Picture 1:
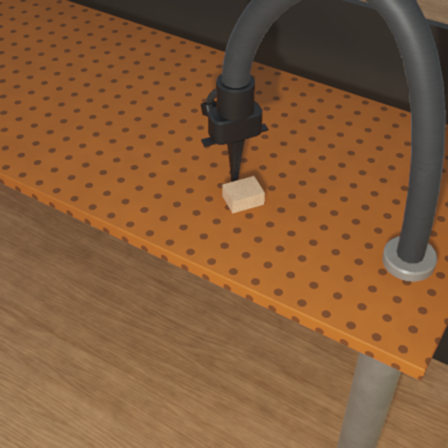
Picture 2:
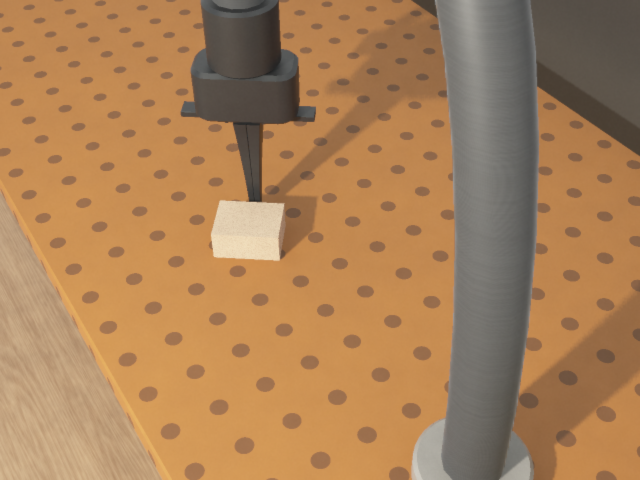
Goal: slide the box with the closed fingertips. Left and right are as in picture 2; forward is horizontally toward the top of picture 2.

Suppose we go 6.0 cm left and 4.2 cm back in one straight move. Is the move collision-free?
No
